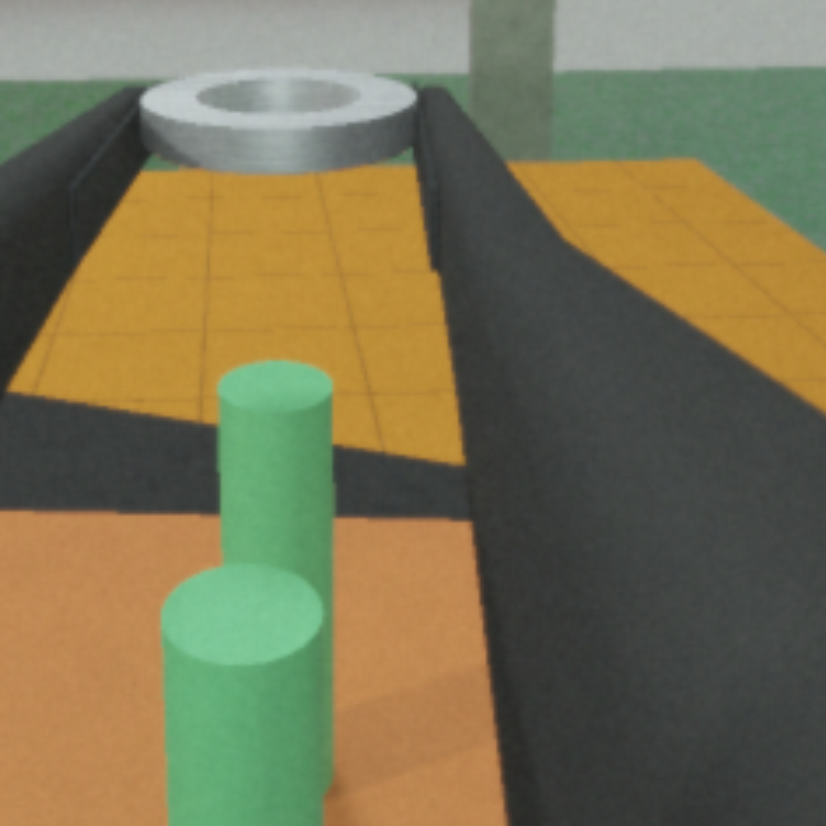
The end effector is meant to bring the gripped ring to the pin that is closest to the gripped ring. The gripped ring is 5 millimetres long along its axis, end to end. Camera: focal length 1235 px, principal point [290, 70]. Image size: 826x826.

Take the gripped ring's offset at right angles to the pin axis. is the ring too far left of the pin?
no

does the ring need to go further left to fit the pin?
yes

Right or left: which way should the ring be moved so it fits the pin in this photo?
left
